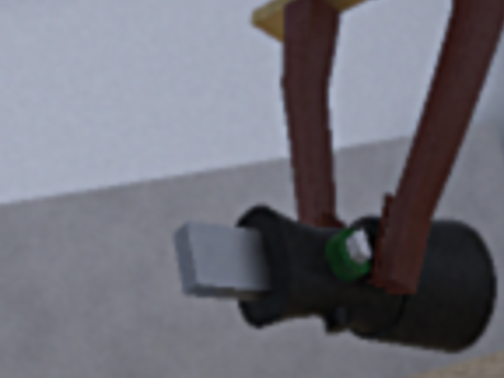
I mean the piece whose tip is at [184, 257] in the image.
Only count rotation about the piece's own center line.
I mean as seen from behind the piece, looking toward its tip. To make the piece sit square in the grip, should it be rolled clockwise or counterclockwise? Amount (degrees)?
17.6 degrees counterclockwise
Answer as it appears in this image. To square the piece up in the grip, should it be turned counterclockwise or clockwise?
clockwise
